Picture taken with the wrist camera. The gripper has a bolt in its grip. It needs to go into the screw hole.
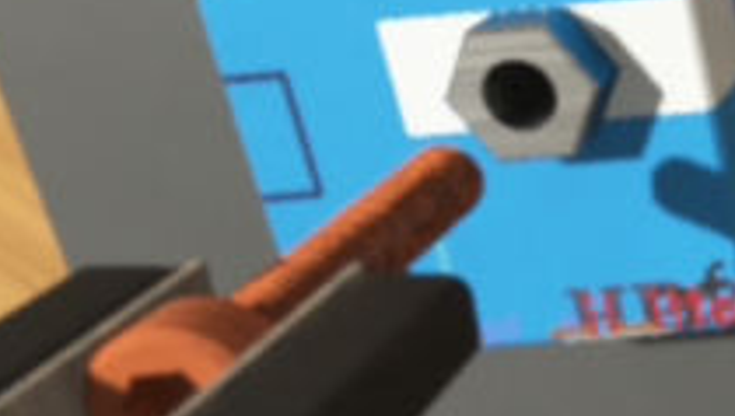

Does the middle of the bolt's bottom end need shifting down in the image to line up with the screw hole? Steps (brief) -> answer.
Tip at [448, 179], screw hole at [519, 95]
Gap along the axis ≈ 12.7 mm
Pushed straight in, it lands at [507, 130]
Its miss has a component of 35.1 px down in the image
Scale that way ≈ 11.25 px/mm
Offset = 35.1 / 11.25 = 3.1 mm
Answer: No
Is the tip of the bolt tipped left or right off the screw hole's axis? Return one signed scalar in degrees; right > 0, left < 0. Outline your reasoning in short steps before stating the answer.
Tip at [448, 179]
30 mm back along its center line: [287, 314]
If it were straight, that would be at [257, 339]
The difference has a component of 35.0 px right
At about 16.02 px/mm, that's 35.0 / 16.02 = 2.2 mm
Its tail end leans asin(2.2 / 30) = 4° that way, so its tip points left
Answer: -4
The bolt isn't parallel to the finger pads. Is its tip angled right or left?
Left
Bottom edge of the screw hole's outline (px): [525, 131]
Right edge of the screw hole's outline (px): [557, 95]
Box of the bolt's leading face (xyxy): [411, 144, 486, 213]
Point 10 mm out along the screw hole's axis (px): [474, 131]
